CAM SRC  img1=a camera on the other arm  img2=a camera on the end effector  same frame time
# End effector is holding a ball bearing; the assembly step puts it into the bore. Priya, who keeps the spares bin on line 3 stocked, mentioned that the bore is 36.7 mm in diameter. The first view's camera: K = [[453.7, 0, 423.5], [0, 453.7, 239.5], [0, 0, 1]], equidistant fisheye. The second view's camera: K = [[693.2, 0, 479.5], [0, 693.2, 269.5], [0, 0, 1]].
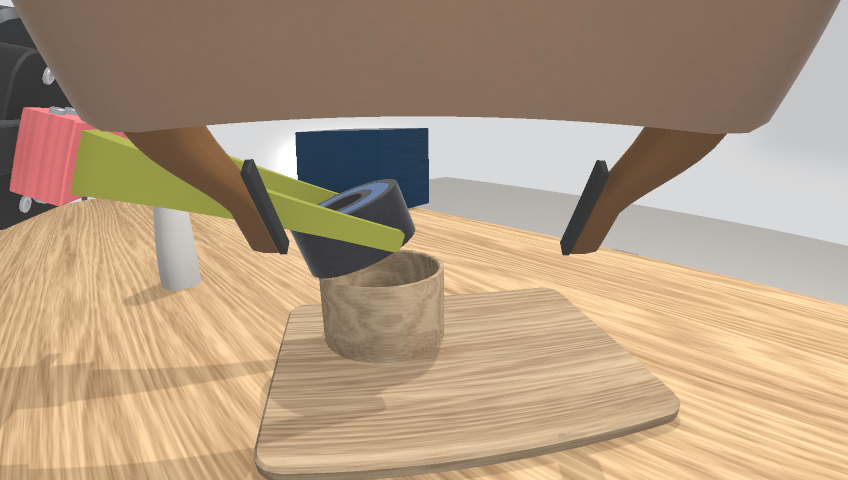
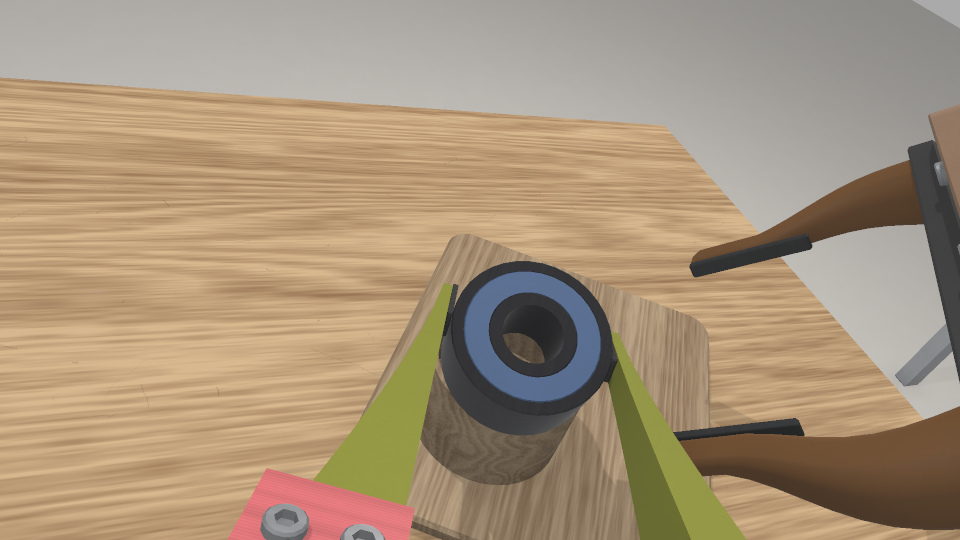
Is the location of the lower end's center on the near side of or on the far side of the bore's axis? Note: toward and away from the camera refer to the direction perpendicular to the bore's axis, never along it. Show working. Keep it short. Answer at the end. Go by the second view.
The second view: lower end at (516,359), bore at (511,359)
The first view: lower end at (362,248), bore at (381,266)
Let g be the gap along the axis, d the offset away from the second view's camera, and s the offset to the right in the second view
s ≈ 1.1 mm
In the second view it looks 0.5 mm out along the axis: 0.7 g + 0.71 d = 0.5
In the first view it looks -5.7 mm across the axis (right is positive): 1.0 d - 0.03 s = -5.7
Solving: g = 6.5 mm, d = -5.7 mm
Answer: Near side
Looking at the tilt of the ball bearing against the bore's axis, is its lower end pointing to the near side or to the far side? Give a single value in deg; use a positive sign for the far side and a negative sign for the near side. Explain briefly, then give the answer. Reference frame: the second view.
Lower end at (516,359)
10 mm back along its center line: (527,343)
If it were straight, that would be at (529,330)
The difference has a component of 10.6 px to the near side
At about 3.07 px/mm, that's 10.6 / 3.07 = 3.5 mm
Its back end leans asin(3.5 / 10) = 20° that way, so its lower end points to the far side
Answer: 20
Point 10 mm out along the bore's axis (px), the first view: (379,235)
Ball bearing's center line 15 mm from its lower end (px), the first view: (343,205)
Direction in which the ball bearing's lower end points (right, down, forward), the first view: [0.35, 0.88, 0.33]
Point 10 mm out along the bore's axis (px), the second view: (523,332)
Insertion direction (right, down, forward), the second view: [-0.25, 0.73, 0.63]
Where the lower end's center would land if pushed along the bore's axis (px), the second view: (508,376)
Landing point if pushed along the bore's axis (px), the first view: (363,267)
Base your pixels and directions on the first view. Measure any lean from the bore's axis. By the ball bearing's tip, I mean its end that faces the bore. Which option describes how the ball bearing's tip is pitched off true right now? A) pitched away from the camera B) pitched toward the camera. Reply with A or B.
A
